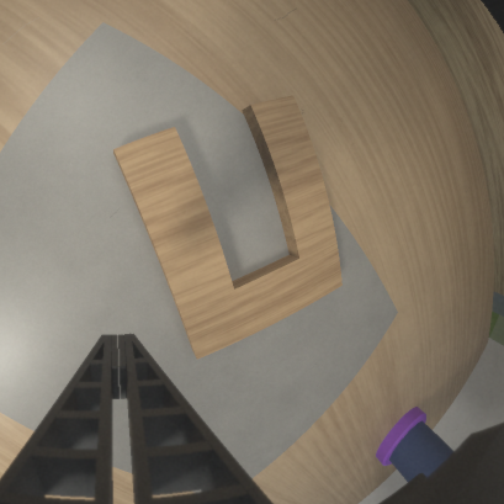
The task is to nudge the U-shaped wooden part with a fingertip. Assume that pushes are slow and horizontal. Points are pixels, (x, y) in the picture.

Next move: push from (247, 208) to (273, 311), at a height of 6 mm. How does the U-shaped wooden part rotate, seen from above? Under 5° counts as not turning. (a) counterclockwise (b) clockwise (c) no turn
c
